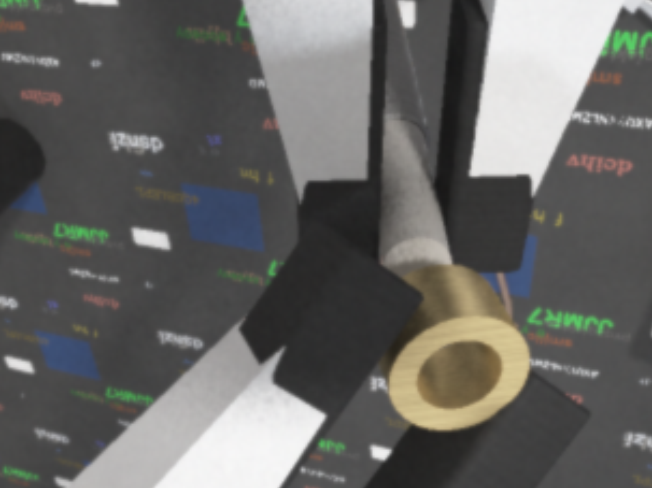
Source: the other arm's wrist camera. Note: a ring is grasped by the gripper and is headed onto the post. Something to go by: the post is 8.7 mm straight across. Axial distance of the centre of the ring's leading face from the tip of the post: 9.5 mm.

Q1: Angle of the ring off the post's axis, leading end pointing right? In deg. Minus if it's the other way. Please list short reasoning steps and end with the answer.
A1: Leading end at (432, 319)
10 mm back along its center line: (457, 370)
If it were straight, that would be at (442, 376)
The difference has a component of 15.2 px right
At about 9.12 px/mm, that's 15.2 / 9.12 = 1.7 mm
Its tail end leans asin(1.7 / 10) = 10° that way, so its leading end points left
Answer: -10

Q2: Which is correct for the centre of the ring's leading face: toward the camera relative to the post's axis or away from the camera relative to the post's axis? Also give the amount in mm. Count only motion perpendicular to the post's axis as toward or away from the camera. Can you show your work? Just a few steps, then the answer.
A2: Leading end at (432, 319), post at (417, 266)
Gap along the axis ≈ 9.5 mm
Pushed straight on, it lands at (424, 273)
Its miss has a component of 8.3 px away from the camera
Scale that way ≈ 6.22 px/mm
Offset = 8.3 / 6.22 = 1.3 mm
Answer: 1.3 mm away

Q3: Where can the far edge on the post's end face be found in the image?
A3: (421, 292)

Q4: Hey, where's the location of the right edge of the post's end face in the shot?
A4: (451, 259)

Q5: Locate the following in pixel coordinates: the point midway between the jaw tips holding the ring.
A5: (454, 316)

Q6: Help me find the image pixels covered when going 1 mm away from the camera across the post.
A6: 6.3

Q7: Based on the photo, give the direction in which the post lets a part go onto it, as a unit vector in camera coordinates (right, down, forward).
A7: [0.02, -0.64, 0.77]

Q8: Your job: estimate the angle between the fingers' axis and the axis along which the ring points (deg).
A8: 73

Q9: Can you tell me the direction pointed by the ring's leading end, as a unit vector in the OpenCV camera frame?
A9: [-0.14, -0.57, 0.81]

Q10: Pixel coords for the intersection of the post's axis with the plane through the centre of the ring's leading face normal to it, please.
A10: (425, 312)

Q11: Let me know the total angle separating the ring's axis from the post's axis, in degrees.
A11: 10
